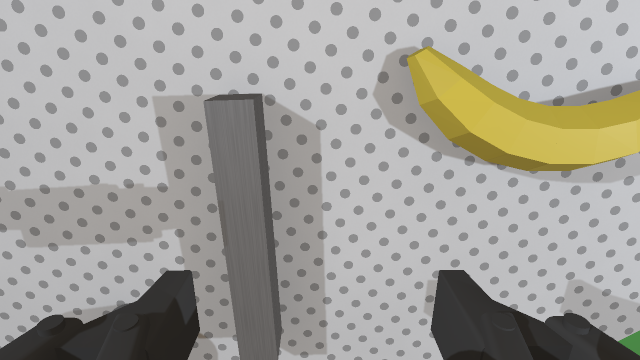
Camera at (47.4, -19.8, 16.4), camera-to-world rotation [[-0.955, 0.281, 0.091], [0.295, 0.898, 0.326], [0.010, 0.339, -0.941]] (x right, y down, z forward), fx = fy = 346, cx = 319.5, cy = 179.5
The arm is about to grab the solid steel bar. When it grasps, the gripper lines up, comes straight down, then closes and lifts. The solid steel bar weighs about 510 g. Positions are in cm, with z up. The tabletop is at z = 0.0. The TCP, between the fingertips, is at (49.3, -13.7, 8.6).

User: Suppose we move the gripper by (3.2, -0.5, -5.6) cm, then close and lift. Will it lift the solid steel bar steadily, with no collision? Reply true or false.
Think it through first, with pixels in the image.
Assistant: Open fingertips: (166, 224) and (319, 224)
Their height above the table: 2.9 cm
Way in: clear.
Between the pads: nothing. They close 0.5 cm short of it.
Answer: false

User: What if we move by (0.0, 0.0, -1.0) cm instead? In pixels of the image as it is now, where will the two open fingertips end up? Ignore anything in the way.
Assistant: (207, 279) and (423, 278)

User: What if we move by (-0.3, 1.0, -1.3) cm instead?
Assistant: (232, 296) and (437, 296)

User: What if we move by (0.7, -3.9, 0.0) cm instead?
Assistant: (103, 183) and (377, 183)

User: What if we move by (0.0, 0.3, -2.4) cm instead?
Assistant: (222, 263) and (414, 263)

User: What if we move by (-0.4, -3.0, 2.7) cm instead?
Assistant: (96, 265) and (472, 264)
